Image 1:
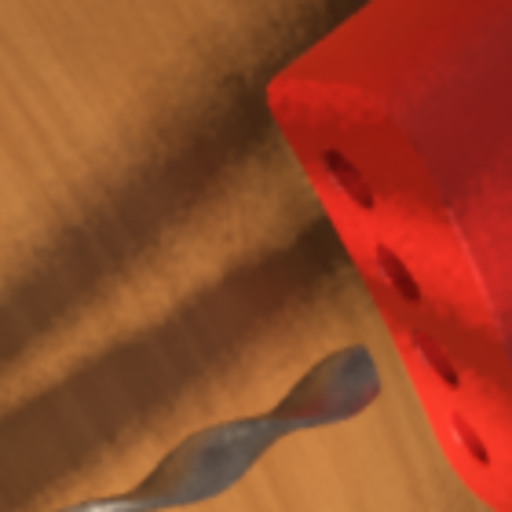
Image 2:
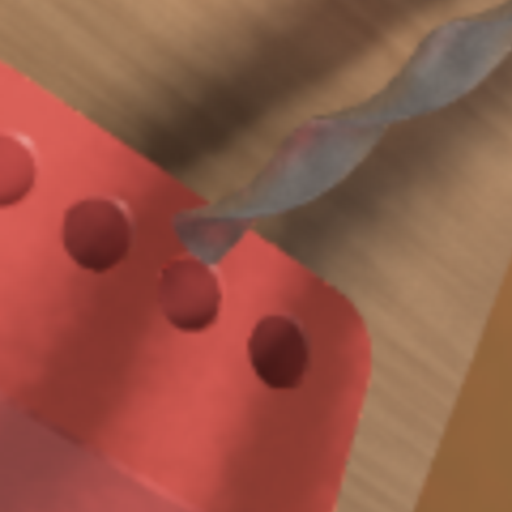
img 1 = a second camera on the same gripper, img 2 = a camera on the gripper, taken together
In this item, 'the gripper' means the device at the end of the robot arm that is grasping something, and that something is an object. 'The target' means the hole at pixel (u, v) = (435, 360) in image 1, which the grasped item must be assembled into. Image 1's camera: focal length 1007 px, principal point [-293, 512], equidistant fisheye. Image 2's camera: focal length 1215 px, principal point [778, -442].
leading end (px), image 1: [371, 368]
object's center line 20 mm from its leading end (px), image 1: [185, 475]
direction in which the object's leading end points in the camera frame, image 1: [0.81, -0.47, -0.36]
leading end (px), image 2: [195, 239]
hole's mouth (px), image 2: [99, 231]
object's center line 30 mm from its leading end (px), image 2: [474, 43]
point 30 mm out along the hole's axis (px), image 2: [336, 32]
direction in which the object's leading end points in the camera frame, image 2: [-0.81, 0.59, 0.08]
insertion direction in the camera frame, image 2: [-0.75, 0.64, 0.18]
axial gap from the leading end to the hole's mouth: 7.3 mm
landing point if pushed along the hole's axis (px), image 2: [140, 285]
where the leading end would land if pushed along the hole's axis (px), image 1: [427, 321]
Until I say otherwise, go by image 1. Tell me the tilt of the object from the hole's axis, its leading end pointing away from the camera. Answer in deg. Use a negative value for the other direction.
-0.1
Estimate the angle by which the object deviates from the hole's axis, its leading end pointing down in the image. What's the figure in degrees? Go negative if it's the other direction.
7.7
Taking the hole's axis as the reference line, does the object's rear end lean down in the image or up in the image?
up
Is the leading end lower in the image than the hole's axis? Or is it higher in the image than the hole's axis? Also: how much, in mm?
higher, 3.2 mm
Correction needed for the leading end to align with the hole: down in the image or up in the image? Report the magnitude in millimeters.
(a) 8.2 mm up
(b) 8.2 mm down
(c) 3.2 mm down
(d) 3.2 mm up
c
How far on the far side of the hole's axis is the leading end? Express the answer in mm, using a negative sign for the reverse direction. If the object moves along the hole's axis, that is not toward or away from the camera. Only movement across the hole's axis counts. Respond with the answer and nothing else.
-4.8
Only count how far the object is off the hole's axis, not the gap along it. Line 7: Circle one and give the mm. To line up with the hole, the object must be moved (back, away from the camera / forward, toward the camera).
Back, away from the camera, 4.8 mm
